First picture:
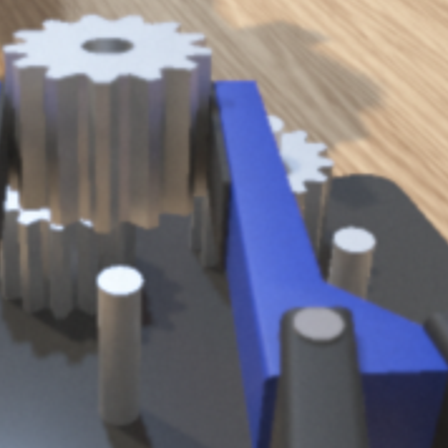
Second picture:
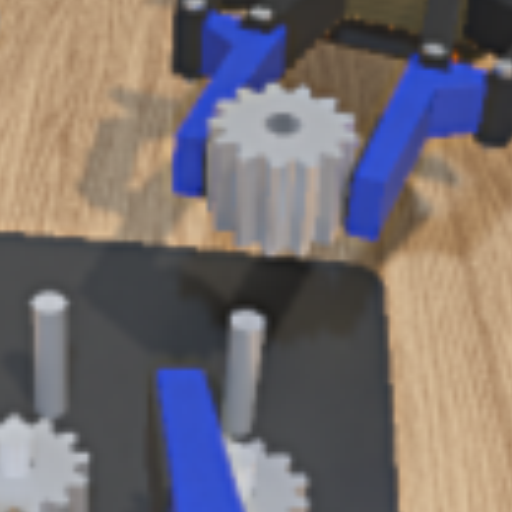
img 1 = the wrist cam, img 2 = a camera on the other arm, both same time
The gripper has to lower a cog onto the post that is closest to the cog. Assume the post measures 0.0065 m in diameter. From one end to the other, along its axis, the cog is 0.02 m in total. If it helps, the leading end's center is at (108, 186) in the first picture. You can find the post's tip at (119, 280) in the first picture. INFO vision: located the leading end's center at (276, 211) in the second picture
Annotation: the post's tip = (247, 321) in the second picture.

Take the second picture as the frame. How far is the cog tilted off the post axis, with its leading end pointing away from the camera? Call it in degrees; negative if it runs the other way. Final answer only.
+7
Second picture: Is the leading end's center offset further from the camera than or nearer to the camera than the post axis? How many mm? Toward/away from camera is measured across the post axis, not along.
6.6 mm further
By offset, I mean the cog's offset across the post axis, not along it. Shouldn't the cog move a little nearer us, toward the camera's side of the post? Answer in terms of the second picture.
Yes
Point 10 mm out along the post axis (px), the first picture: (120, 224)
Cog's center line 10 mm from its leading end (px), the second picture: (280, 168)
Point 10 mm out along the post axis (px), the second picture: (252, 278)
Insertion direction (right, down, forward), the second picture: [0.00, 0.74, 0.68]
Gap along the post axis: 21.3 mm
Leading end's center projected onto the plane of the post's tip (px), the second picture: (266, 303)
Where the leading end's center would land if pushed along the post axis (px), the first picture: (108, 310)
